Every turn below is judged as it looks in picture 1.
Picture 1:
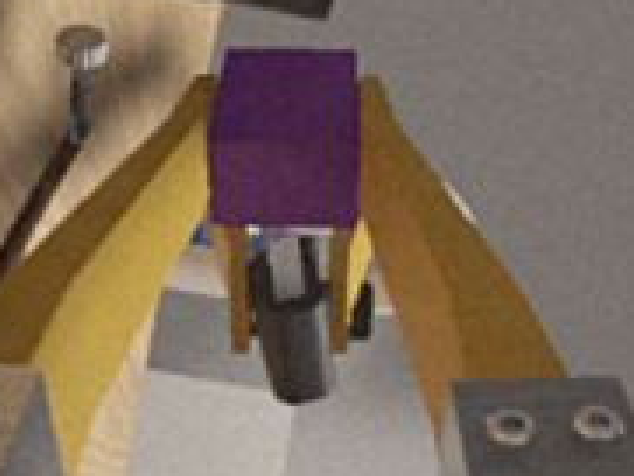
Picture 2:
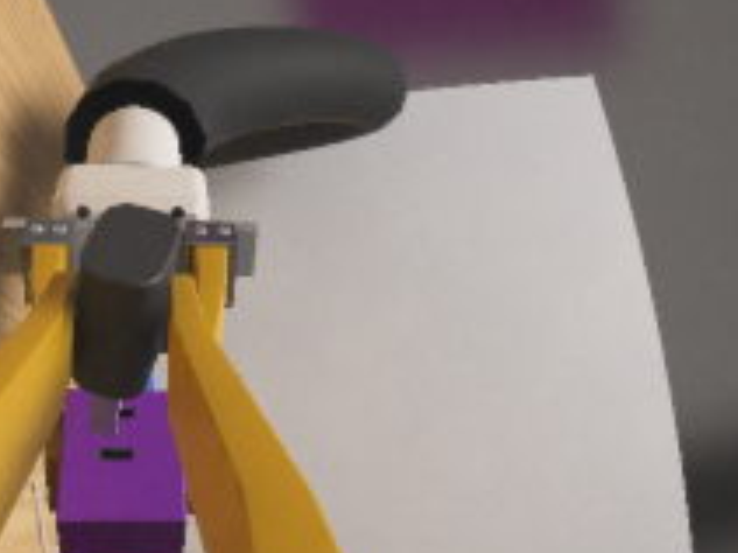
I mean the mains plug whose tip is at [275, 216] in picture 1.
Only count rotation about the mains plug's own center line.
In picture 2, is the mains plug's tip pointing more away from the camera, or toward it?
Away
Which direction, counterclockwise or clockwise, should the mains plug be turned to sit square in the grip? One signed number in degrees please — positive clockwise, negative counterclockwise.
+14
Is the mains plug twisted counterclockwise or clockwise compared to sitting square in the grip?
Counterclockwise
